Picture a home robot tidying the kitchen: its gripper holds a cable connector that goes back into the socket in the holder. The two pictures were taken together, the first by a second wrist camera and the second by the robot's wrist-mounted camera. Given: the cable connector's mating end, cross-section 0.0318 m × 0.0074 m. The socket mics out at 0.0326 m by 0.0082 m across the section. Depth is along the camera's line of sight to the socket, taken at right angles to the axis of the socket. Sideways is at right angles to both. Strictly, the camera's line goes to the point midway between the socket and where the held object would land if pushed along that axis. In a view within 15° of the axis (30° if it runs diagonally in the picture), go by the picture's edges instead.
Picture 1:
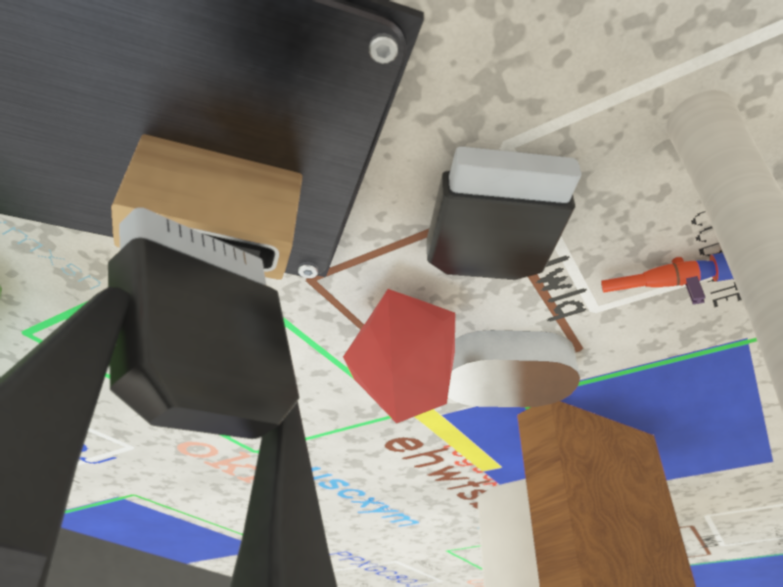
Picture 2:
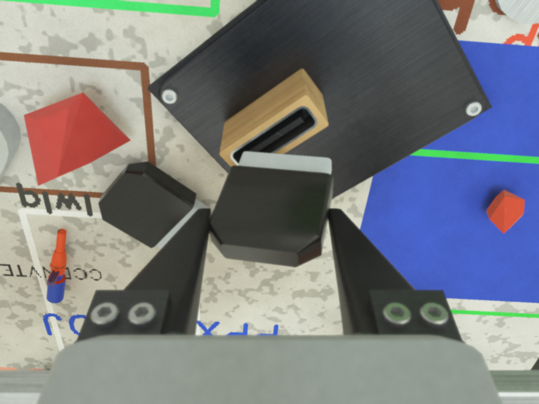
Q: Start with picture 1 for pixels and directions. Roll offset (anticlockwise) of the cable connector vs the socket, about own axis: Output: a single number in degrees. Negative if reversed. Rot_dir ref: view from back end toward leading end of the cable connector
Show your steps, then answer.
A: Across its leading end, its midline runs from (126, 215) to (254, 268)
Matched to the socket, that would run from (114, 244) to (270, 244)
So it's rolled about 33° clockwise
Answer: -33
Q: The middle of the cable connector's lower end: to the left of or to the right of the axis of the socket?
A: left
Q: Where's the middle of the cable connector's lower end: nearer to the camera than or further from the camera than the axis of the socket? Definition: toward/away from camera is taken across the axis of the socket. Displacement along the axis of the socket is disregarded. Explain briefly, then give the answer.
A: Picture 1: leading end at (196, 244), socket at (203, 245)
Picture 2: leading end at (286, 161), socket at (272, 139)
Let g be the gap along the axis, d the offset away from picture 1's camera, and s the offset to the right in picture 1
s ≈ -1.4 mm
In picture 1 it looks 0.2 mm out along the axis: 0.77 g + 0.64 d = 0.2
In picture 2 it looks 7.9 mm out along the axis: 0.49 g - 0.75 d + 0.44 s = 7.9
Solving: g = 6.3 mm, d = -7.2 mm
Answer: nearer
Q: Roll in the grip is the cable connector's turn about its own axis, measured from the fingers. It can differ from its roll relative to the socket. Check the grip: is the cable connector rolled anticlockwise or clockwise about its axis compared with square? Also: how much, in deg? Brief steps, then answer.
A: Across its leading end, its midline runs from (126, 215) to (254, 268)
Square in the fingers, that would run from (131, 211) to (249, 271)
So it's rolled about 5° anticlockwise
Answer: anticlockwise, 5°
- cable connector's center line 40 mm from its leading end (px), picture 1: (217, 415)
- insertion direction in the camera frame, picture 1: [0.00, -0.79, 0.61]
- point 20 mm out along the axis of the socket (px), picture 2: (273, 170)
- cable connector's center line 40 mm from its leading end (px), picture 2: (260, 250)
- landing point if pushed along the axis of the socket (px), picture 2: (286, 152)
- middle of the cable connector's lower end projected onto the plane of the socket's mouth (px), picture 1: (202, 223)
